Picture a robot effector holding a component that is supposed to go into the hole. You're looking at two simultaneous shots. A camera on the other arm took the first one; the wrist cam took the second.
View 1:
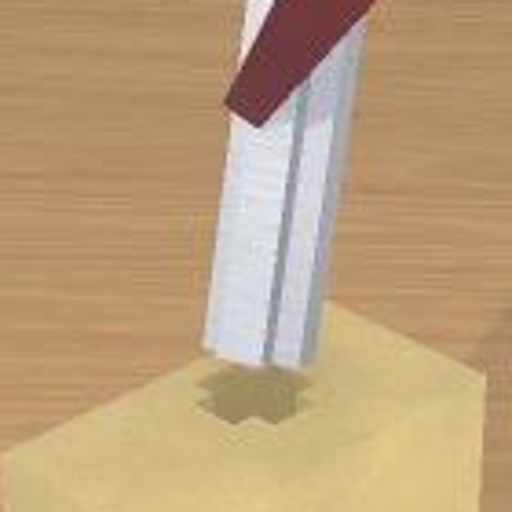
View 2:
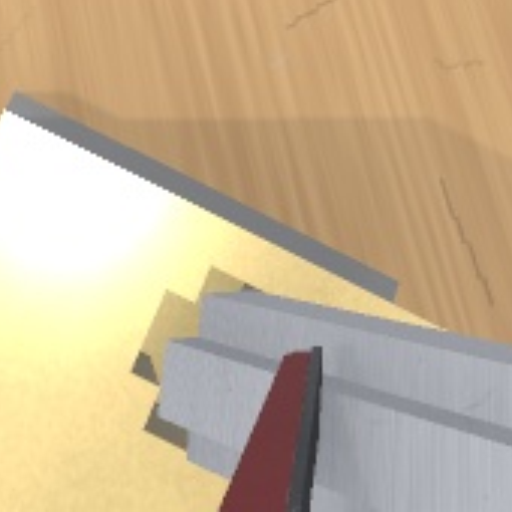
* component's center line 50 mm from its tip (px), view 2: (445, 445)
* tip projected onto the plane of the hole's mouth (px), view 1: (259, 391)

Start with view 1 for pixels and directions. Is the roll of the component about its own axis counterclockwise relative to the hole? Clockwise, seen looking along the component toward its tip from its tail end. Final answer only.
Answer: yes

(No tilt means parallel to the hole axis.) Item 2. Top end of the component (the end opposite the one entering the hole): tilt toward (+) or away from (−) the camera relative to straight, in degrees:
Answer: -18°

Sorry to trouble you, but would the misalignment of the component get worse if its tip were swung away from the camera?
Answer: No
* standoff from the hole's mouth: 6.4 mm
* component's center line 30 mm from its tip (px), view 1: (285, 162)
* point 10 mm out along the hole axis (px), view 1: (253, 337)
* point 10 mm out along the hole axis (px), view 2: (216, 372)

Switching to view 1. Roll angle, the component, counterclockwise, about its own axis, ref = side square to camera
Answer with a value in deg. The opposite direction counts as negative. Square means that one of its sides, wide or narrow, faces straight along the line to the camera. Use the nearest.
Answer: -21

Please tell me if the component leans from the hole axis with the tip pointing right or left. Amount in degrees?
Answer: left, 9 deg

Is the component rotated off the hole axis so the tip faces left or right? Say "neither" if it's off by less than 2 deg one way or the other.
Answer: left
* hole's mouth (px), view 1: (254, 393)
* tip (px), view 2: (221, 371)
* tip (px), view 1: (259, 355)
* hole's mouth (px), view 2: (209, 360)
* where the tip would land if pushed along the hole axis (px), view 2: (216, 364)
